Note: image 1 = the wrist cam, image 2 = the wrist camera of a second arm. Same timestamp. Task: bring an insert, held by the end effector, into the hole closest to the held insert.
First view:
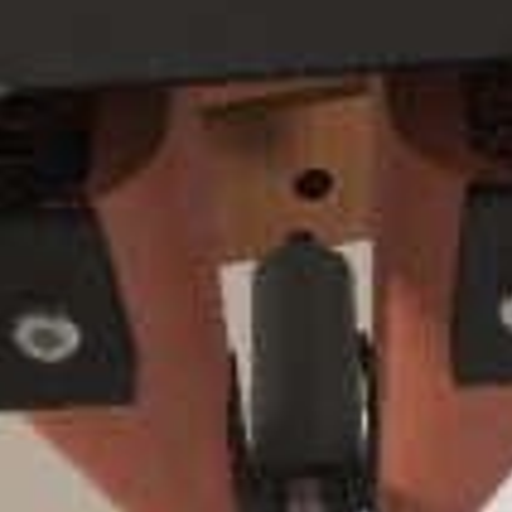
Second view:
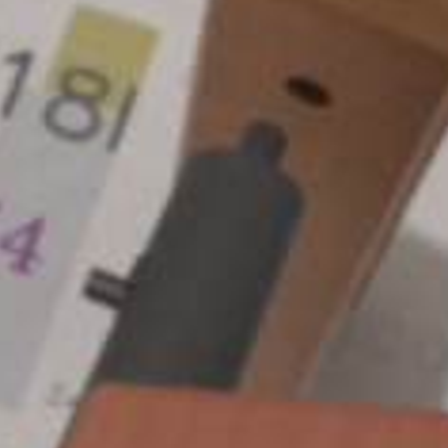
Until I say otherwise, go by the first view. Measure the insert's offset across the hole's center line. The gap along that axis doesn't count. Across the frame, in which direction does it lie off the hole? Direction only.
left

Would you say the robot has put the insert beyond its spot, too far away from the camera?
Yes

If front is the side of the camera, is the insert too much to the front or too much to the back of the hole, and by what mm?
Too much to the back, 1.1 mm.

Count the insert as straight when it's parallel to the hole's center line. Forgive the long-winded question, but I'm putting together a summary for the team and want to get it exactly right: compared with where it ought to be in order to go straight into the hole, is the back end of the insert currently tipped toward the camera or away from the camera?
Toward

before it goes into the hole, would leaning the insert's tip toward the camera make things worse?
no

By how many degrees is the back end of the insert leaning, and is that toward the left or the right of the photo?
9°, toward the left.

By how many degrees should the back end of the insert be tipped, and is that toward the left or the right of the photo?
9°, toward the right.
